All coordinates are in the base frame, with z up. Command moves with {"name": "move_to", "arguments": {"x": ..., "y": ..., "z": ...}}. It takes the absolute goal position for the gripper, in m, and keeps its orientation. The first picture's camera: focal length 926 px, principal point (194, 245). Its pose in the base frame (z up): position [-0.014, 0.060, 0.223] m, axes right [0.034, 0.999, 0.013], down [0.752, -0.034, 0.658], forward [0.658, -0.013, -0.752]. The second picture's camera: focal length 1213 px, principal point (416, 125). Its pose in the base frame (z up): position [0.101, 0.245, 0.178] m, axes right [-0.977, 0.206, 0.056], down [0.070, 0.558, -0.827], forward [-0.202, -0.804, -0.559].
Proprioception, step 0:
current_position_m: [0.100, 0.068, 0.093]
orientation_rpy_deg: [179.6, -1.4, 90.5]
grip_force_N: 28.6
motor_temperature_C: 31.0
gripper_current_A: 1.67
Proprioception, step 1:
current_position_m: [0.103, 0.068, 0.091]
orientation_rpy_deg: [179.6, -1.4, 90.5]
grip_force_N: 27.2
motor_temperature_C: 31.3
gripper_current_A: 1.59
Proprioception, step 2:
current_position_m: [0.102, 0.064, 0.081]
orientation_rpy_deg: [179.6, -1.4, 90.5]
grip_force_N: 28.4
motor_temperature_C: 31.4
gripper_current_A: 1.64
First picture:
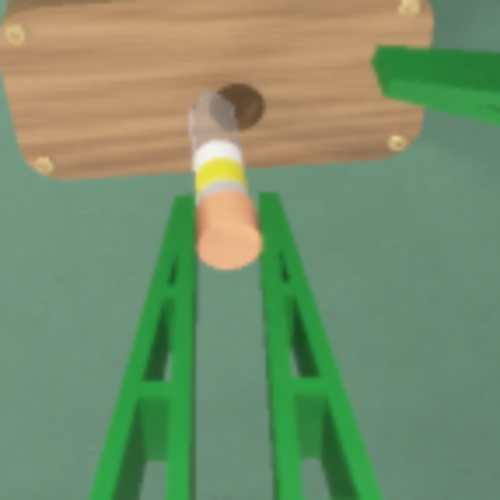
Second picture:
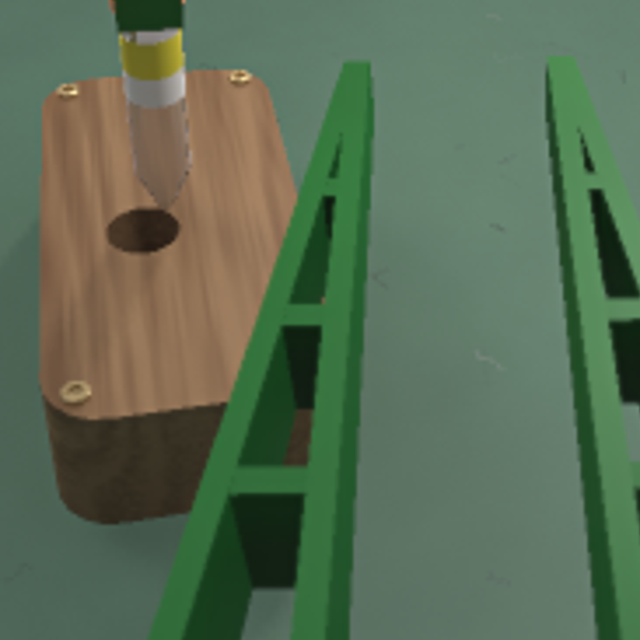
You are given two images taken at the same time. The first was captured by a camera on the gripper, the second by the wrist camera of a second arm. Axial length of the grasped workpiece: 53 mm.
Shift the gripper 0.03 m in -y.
{"name": "move_to", "arguments": {"x": 0.102, "y": 0.034, "z": 0.081}}
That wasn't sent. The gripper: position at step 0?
[0.100, 0.068, 0.093]
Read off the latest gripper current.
1.64 A
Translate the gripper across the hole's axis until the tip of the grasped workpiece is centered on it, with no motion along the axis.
{"name": "move_to", "arguments": {"x": 0.106, "y": 0.071, "z": 0.081}}
